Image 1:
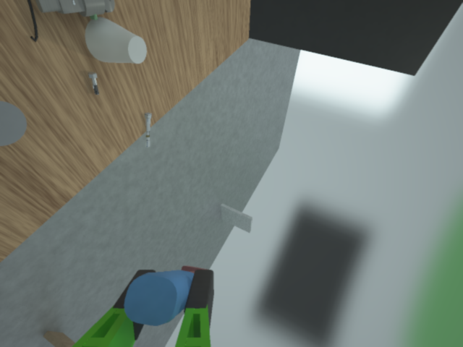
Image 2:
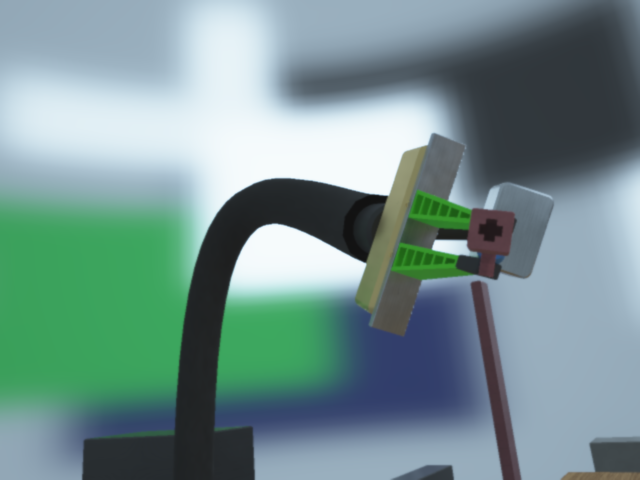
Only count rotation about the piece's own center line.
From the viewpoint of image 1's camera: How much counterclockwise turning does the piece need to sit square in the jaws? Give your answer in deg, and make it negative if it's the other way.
10
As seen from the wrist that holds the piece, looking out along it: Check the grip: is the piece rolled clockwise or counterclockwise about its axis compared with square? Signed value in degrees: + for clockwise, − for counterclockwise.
10
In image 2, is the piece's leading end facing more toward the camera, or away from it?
Toward
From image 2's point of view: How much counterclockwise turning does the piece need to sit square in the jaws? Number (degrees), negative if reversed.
-10
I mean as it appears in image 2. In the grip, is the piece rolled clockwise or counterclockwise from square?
Counterclockwise
